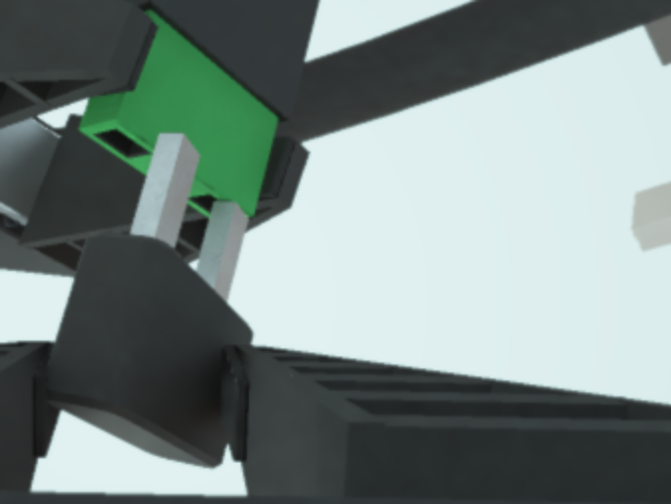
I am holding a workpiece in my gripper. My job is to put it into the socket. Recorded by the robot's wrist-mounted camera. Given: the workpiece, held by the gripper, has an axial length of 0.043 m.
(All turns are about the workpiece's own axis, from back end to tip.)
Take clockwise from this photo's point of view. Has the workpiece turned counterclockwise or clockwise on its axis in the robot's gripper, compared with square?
counterclockwise
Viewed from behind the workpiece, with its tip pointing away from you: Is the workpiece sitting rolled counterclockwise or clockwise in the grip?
counterclockwise
